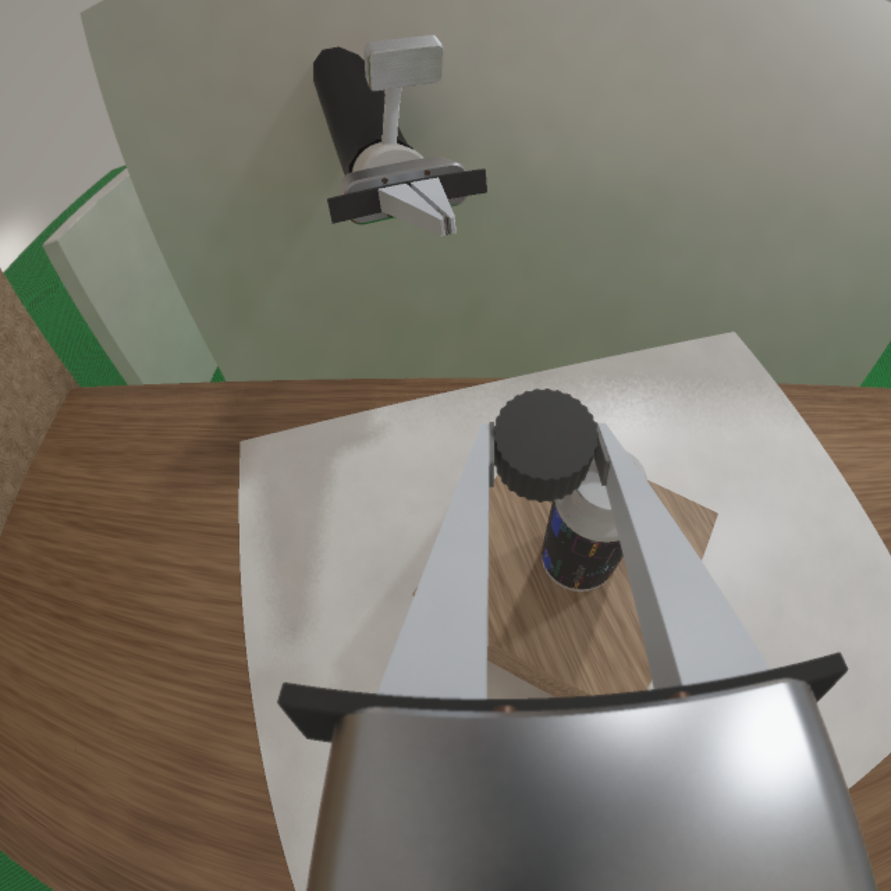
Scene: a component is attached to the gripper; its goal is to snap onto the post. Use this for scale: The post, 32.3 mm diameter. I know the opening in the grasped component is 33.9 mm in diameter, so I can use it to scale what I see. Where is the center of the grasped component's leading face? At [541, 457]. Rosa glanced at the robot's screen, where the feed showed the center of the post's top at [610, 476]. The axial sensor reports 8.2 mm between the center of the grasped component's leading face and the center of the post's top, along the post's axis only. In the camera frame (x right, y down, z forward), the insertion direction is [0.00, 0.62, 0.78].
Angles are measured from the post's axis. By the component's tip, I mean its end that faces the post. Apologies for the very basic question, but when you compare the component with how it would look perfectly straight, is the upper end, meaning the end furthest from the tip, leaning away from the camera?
No
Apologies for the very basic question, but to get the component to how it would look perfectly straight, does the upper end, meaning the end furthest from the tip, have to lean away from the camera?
Yes
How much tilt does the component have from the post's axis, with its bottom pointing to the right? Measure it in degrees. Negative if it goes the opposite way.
-1.7
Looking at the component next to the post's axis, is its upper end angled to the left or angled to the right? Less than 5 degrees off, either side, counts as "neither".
neither
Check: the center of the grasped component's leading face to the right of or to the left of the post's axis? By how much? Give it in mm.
Left, 29.1 mm
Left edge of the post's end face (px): [574, 467]
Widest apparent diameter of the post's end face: 74 px
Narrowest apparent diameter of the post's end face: 62 px
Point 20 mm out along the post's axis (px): [620, 449]
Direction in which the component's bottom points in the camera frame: [0.01, 0.53, 0.85]
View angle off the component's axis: 27.6 degrees
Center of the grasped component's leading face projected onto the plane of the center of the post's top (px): [540, 468]
